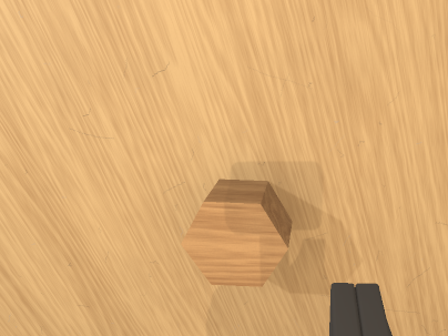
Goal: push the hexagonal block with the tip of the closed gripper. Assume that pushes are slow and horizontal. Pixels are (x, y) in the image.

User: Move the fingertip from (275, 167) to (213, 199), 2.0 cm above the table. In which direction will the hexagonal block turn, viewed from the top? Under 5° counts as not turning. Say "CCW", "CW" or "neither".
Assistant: CCW
